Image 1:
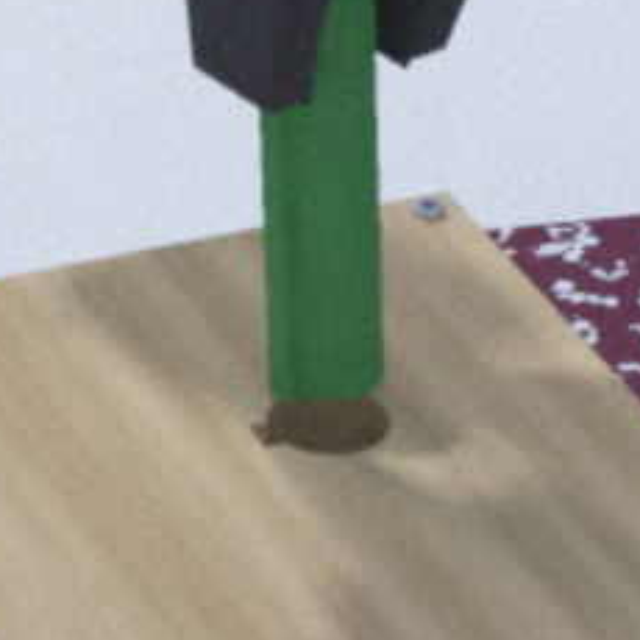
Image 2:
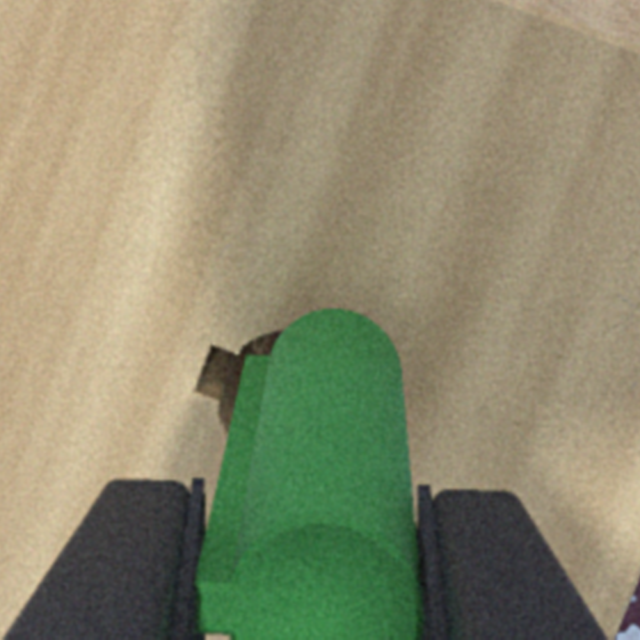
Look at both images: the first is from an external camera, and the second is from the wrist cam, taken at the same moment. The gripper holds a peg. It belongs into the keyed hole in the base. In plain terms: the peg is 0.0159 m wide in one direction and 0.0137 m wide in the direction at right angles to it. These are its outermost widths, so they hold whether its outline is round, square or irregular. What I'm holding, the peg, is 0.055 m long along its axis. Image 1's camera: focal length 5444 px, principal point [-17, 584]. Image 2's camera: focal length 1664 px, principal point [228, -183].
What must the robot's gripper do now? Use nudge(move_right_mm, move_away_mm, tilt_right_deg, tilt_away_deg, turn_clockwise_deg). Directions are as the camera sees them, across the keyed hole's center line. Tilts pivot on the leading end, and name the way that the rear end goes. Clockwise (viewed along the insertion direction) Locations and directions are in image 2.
nudge(-3.9, 4.8, -1, 8, 20)
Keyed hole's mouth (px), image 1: [329, 420]
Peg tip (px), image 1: [330, 379]
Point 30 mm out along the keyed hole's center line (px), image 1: [340, 214]
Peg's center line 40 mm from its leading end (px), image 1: [321, 87]
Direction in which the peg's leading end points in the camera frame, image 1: [0.06, 0.89, 0.46]
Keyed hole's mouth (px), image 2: [293, 403]
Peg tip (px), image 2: [334, 374]
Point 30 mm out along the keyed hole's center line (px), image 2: [270, 560]
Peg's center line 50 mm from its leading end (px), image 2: [325, 584]
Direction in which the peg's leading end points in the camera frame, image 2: [0.08, 0.03, 1.00]
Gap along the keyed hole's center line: 2 mm
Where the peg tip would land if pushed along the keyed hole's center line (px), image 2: [335, 365]
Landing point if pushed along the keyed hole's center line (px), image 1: [329, 394]
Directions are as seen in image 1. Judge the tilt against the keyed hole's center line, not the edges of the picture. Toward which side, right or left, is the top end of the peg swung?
left
